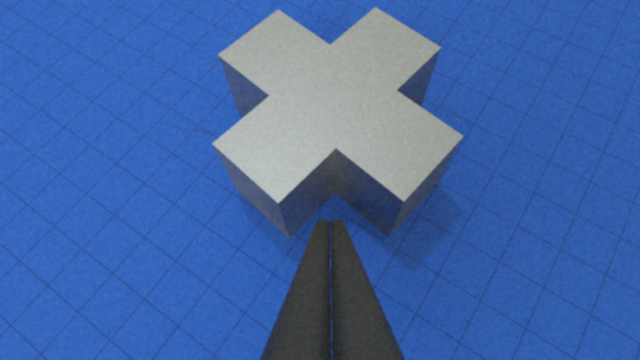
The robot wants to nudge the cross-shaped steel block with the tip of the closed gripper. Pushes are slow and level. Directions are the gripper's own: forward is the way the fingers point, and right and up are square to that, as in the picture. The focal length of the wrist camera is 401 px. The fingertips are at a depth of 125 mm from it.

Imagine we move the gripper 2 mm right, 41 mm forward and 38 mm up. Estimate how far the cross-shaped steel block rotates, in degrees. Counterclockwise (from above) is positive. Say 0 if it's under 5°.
0
